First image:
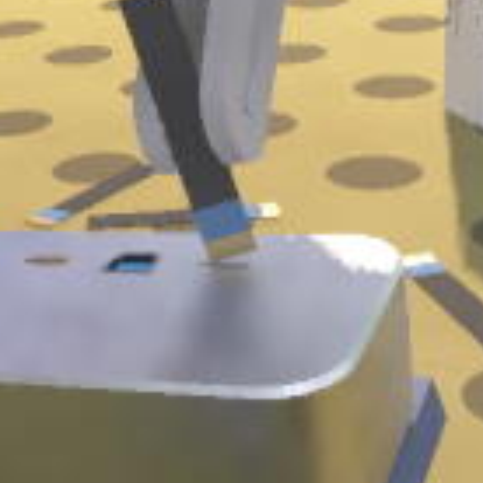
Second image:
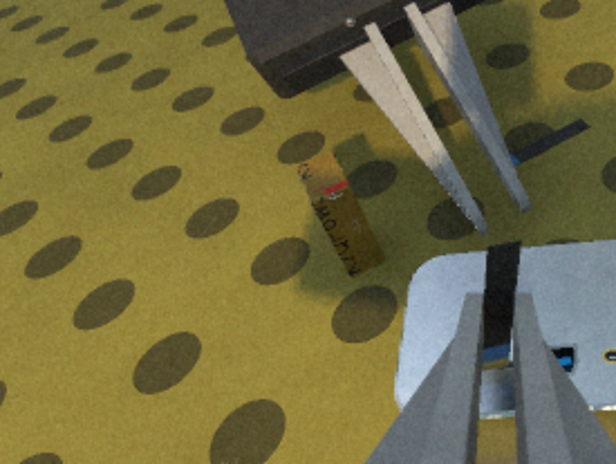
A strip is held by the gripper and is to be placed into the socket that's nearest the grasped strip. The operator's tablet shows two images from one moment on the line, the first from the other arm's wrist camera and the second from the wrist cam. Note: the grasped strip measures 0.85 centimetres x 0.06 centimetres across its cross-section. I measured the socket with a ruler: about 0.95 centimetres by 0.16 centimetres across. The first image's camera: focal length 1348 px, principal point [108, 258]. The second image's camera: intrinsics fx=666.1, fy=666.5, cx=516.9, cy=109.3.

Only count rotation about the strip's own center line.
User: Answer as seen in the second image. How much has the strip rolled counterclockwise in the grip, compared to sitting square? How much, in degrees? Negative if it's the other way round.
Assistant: 18
